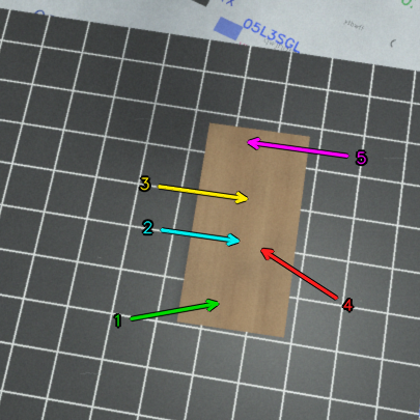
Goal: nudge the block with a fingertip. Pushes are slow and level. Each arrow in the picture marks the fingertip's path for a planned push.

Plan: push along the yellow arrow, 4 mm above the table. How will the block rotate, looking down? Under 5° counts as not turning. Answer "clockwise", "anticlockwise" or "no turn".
clockwise
